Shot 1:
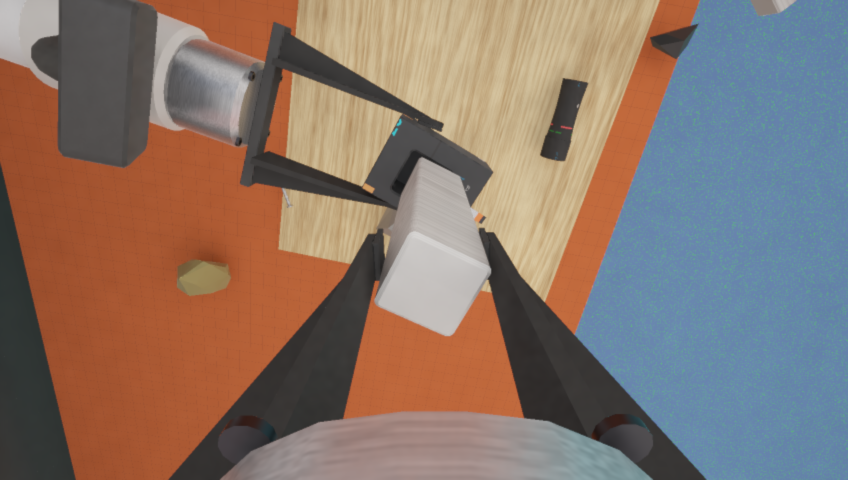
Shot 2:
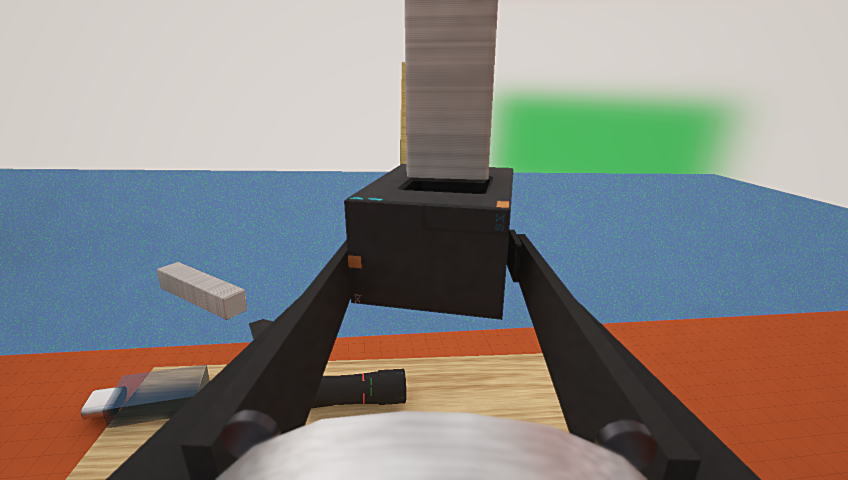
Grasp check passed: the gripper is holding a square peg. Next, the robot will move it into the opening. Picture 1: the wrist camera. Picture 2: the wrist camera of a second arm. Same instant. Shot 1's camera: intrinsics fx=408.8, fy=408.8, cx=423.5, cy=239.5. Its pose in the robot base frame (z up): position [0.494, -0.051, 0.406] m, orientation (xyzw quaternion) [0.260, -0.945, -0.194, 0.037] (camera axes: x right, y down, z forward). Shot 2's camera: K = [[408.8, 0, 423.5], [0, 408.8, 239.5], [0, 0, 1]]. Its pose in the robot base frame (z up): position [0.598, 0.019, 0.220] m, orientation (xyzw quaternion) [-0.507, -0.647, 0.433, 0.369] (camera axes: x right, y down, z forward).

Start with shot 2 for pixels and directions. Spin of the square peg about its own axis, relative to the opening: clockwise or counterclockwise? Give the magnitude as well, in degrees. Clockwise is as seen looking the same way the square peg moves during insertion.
4° counterclockwise
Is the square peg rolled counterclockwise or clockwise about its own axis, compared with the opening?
counterclockwise
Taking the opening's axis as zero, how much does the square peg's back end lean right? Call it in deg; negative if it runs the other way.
0
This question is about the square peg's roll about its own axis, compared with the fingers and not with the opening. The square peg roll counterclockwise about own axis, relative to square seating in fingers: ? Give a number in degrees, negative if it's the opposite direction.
-28
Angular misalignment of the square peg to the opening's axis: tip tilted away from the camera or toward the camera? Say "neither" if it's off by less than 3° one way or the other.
neither
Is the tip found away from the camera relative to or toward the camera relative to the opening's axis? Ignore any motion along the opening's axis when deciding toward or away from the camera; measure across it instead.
away
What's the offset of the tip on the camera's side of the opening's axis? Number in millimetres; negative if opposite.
-5
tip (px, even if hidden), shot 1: (430, 186)
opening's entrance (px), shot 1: (421, 181)
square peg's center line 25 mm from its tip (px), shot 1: (430, 199)
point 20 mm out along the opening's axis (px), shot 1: (420, 190)
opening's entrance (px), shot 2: (448, 182)
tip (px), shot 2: (450, 174)
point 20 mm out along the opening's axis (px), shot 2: (449, 115)
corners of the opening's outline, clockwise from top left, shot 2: (399, 189), (418, 173), (490, 176), (485, 193)
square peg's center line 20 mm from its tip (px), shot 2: (451, 109)
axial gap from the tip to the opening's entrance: 1 mm
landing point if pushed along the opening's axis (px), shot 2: (450, 178)
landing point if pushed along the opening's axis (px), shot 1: (430, 186)
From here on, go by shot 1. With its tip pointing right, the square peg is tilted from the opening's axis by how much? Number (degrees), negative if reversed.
0
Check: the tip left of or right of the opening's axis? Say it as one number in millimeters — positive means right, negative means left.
5
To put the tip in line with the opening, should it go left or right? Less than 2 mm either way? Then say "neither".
left
